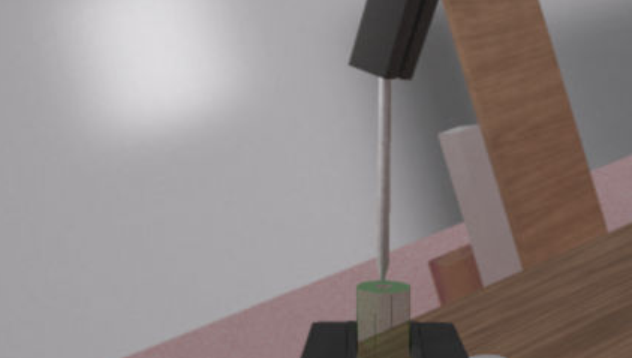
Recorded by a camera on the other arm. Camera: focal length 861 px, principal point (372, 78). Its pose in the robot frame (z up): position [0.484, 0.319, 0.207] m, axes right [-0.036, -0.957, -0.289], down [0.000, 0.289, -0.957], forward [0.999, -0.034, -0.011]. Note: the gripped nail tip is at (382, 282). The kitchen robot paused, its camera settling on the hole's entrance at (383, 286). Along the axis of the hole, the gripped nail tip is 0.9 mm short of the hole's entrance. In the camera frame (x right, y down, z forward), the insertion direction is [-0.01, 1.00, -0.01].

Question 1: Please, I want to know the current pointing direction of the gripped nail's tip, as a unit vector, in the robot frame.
[-0.01, 0.30, -0.95]
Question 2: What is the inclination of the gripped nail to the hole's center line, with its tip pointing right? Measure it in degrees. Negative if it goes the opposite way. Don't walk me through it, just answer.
0.1
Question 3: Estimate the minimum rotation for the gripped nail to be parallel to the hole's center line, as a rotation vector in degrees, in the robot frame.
[0, 0, 0]
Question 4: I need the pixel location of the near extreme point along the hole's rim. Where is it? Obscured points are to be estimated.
(383, 288)
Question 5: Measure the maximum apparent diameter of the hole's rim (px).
17 px
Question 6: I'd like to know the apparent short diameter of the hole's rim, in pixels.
4 px
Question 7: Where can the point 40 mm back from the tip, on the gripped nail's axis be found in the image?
(384, 94)
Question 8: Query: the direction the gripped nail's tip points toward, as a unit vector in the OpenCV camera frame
[-0.01, 1.00, -0.01]
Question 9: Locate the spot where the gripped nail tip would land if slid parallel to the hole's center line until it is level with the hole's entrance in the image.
(382, 286)
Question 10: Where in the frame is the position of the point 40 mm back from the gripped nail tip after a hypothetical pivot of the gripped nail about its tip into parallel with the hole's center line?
(384, 94)
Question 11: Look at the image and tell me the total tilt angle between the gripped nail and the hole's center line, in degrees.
0.1°
